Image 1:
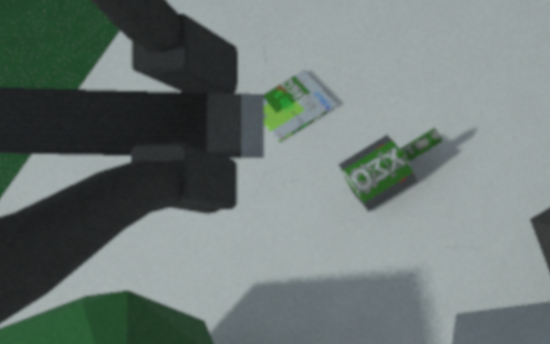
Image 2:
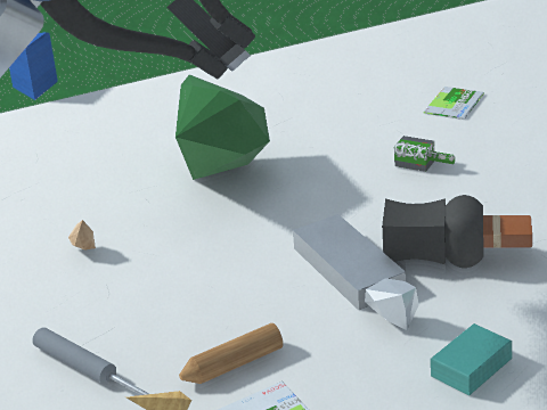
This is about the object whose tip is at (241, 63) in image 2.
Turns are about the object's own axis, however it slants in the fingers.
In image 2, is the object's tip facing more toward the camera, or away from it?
toward
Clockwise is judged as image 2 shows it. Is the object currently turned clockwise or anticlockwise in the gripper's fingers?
clockwise
